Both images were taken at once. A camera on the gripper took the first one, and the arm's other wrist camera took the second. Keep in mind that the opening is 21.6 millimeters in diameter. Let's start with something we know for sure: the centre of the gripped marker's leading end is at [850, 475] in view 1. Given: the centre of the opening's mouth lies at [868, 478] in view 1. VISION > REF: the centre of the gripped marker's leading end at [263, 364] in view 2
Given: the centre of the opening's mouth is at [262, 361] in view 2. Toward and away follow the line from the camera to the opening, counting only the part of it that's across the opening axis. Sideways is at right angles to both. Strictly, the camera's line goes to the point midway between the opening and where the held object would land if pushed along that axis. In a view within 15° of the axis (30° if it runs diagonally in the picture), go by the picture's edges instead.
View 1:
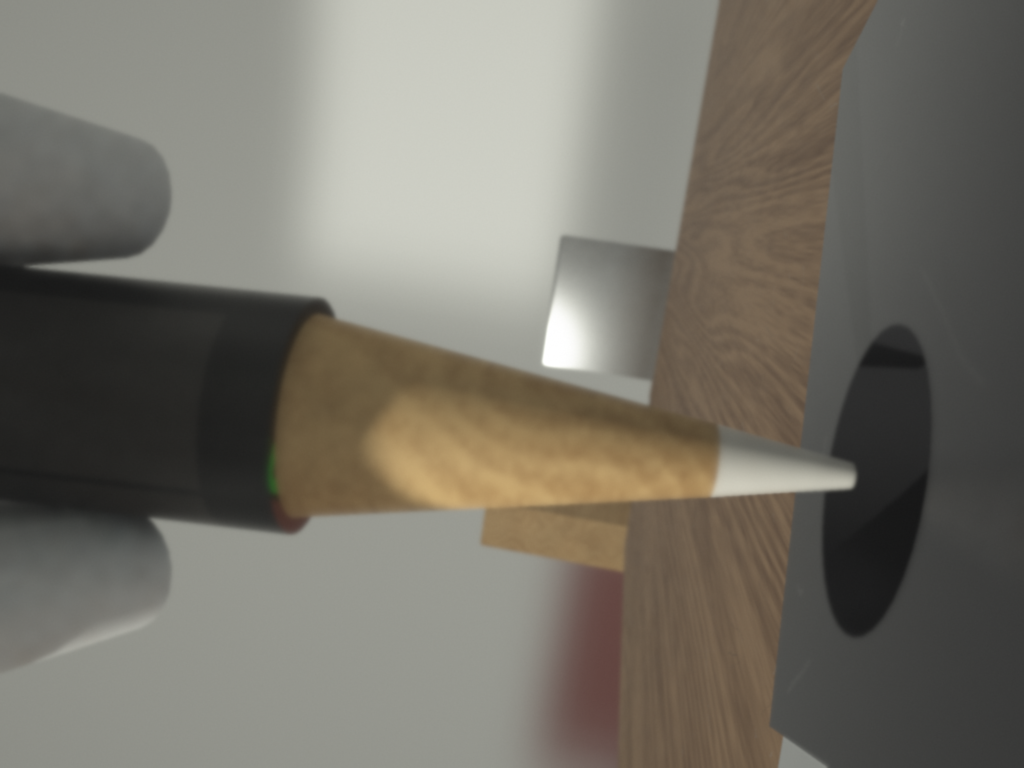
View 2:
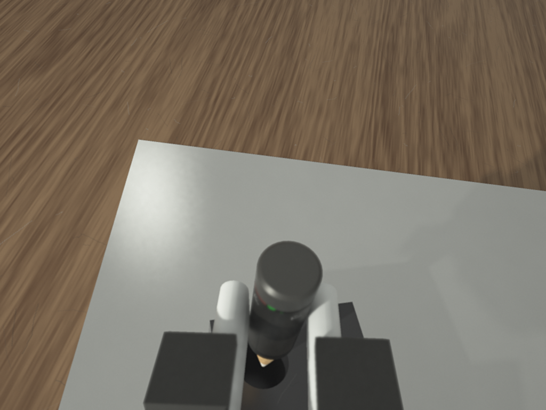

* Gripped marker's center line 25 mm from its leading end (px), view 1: [484, 434]
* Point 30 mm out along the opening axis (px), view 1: [447, 406]
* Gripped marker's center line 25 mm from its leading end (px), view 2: [268, 346]
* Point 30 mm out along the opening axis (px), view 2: [273, 334]
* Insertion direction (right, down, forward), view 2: [-0.15, 0.60, 0.79]
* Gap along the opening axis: 2 mm
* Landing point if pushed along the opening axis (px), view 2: [262, 365]
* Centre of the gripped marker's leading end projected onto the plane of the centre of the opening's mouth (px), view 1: [875, 479]
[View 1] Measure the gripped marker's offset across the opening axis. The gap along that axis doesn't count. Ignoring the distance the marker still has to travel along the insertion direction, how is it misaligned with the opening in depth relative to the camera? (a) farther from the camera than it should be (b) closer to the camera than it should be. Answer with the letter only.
b
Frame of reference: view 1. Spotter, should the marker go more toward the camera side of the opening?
No
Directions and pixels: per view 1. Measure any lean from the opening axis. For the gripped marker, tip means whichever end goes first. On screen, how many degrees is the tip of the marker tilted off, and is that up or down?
3°, up
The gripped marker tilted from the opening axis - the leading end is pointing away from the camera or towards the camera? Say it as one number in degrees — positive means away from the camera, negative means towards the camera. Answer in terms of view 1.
3
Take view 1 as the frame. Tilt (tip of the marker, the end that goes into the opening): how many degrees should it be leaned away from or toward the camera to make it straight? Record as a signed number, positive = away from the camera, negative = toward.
-3°
